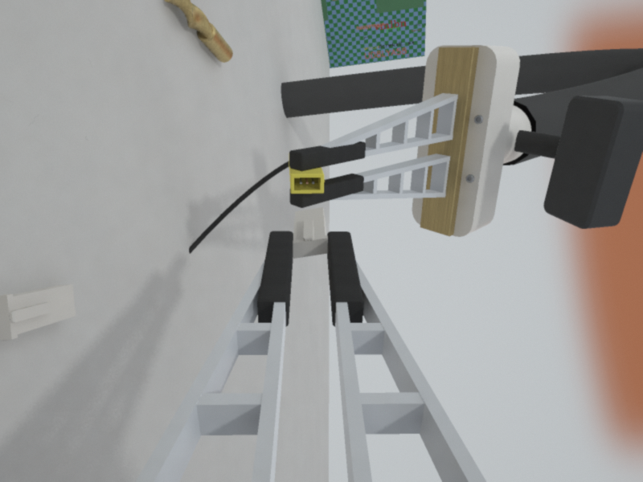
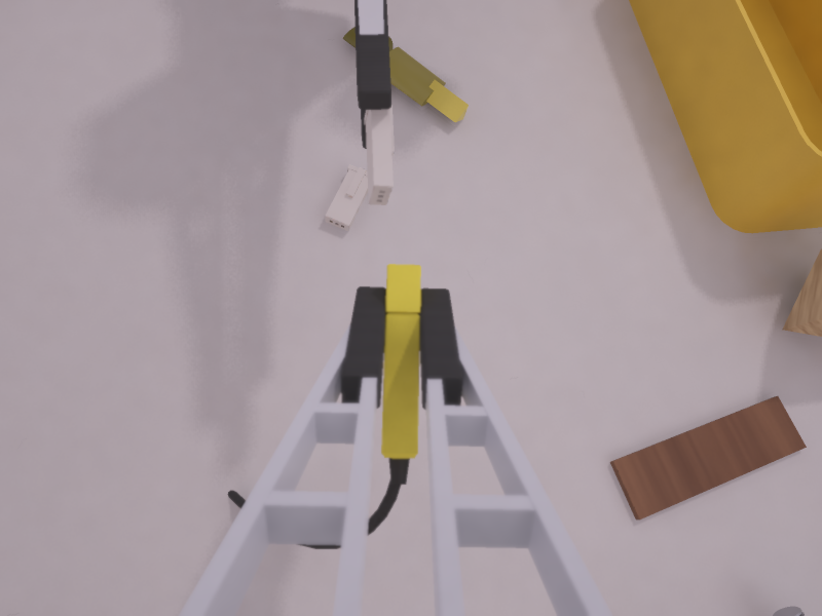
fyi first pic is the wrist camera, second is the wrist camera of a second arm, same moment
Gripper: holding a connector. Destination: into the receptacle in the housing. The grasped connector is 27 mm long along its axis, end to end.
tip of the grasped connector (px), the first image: (310, 215)
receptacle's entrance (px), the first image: (307, 183)
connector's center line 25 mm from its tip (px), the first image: (310, 245)
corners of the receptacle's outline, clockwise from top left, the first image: (294, 177), (320, 177), (320, 190), (294, 190)
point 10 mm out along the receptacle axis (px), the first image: (308, 190)
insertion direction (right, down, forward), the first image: [-0.08, -0.38, 0.92]
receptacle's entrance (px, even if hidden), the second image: (403, 271)
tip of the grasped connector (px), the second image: (380, 196)
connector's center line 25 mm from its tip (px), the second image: (377, 113)
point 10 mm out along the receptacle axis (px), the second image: (404, 234)
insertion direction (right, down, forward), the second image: [-0.02, 0.97, -0.22]
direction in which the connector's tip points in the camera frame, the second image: [0.05, 0.96, -0.27]
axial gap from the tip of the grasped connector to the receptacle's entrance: 20.3 mm
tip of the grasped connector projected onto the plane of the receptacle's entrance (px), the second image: (378, 271)
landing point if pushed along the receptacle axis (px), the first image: (307, 199)
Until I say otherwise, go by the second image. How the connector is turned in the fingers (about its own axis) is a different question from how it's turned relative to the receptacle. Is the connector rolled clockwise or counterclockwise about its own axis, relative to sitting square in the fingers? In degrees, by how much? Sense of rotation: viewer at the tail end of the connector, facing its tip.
counterclockwise, 10.1°
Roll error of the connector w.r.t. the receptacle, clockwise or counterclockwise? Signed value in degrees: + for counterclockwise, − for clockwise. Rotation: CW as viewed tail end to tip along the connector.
+10.1
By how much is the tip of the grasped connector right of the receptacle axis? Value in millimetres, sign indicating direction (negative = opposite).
-6.5
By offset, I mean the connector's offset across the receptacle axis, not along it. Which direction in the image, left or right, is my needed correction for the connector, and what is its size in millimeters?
Right, 6.5 mm
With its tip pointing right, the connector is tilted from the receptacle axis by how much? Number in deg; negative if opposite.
+4.0
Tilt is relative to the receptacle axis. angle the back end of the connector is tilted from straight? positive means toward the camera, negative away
-3.2°
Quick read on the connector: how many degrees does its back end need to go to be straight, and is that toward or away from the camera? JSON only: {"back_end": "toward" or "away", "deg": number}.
{"back_end": "toward", "deg": 3.2}
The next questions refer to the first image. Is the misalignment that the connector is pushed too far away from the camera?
Yes
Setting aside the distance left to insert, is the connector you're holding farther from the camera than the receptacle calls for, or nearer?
Farther
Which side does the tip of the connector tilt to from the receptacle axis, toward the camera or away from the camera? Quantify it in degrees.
toward, 3.4°
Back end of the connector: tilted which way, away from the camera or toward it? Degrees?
Away from the camera, 3.4°
